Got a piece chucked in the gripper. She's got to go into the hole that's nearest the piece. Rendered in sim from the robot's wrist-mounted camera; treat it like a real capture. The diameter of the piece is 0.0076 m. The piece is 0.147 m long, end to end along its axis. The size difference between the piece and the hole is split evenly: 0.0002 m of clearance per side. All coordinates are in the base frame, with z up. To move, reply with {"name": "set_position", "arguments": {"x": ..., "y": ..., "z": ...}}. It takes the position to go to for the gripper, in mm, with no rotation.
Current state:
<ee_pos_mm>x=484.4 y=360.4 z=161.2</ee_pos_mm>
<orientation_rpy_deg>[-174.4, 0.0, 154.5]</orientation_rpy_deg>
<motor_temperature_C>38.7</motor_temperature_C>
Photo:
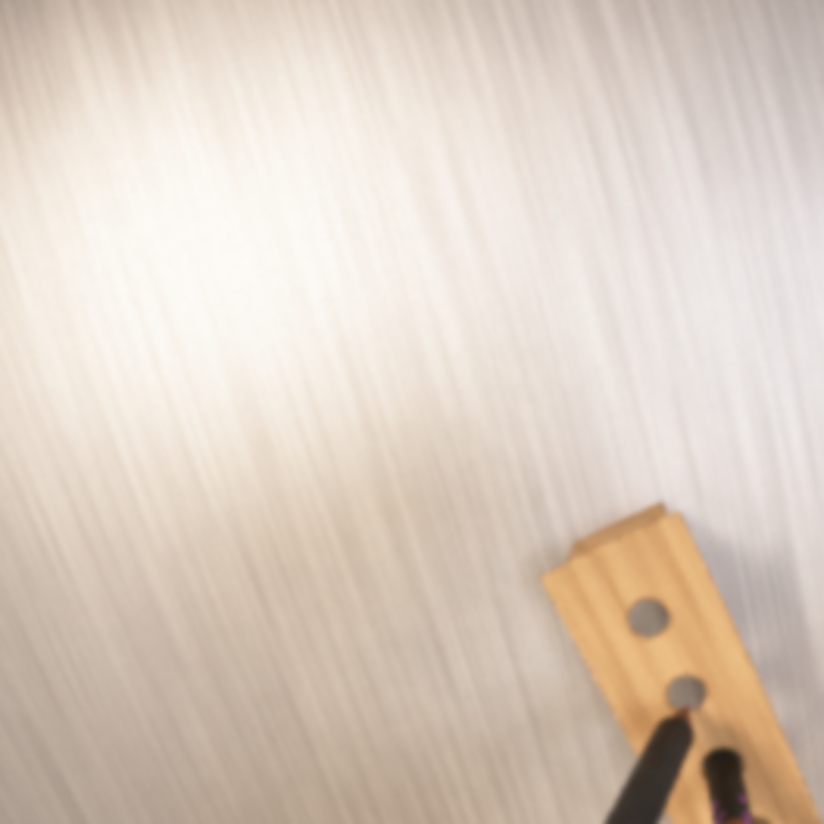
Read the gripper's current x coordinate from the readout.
484.4

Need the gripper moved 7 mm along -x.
{"name": "set_position", "arguments": {"x": 477.4, "y": 360.4, "z": 161.2}}

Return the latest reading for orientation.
[-174.4, 0.0, 154.5]
